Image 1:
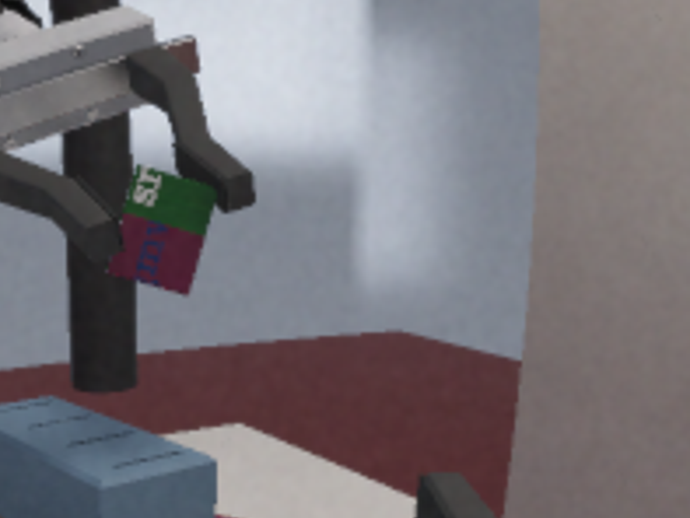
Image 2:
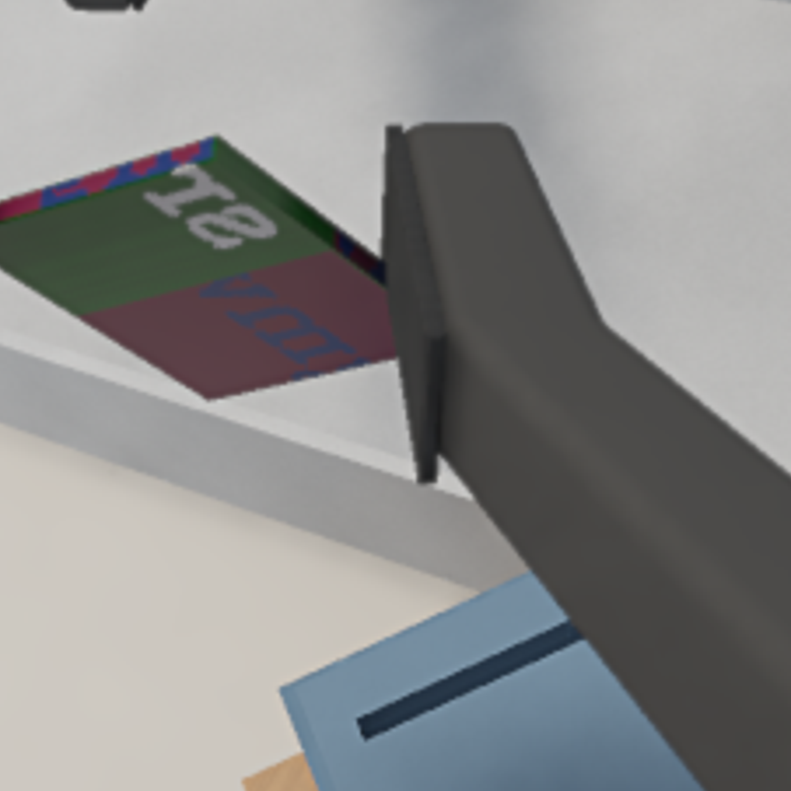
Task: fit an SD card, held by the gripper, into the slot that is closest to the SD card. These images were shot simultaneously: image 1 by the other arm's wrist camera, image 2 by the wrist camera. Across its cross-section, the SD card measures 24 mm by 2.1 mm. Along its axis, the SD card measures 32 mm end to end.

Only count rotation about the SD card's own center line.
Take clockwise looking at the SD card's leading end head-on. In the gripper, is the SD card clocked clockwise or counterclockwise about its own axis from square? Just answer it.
counterclockwise
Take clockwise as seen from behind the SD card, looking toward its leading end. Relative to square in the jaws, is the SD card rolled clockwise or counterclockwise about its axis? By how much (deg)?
clockwise, 6°
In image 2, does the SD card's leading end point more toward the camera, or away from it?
away
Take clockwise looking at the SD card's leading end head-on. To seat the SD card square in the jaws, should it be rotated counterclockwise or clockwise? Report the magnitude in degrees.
clockwise, 6°
